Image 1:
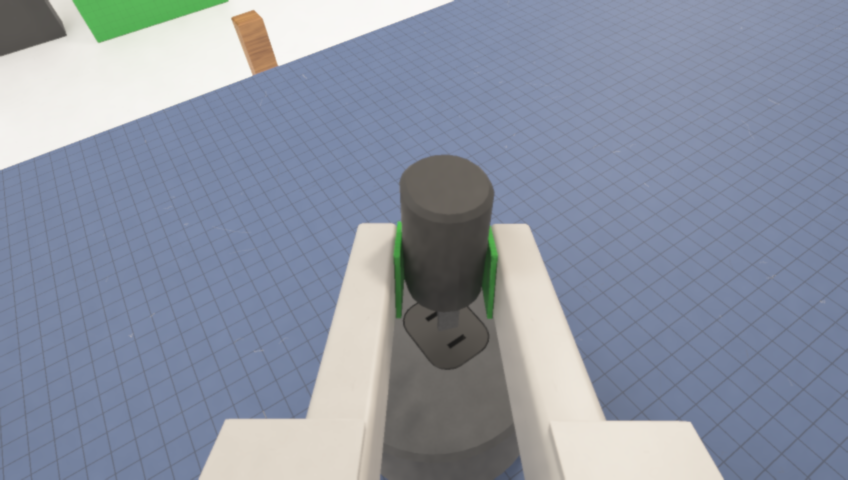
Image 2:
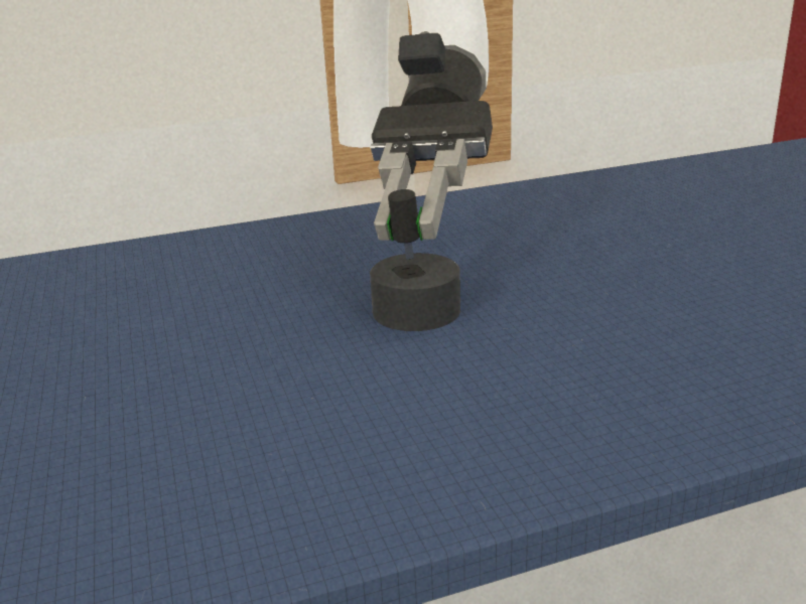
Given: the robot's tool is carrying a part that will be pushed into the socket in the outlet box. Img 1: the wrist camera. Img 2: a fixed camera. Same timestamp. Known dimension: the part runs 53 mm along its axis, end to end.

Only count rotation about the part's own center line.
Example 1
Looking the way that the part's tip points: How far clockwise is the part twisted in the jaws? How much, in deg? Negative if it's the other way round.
-17
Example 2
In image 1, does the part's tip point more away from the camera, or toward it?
Away
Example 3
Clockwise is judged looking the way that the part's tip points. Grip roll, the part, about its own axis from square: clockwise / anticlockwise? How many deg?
Anticlockwise, 17°
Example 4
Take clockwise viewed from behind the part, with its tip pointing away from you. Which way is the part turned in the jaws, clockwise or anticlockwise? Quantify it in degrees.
Anticlockwise, 17°
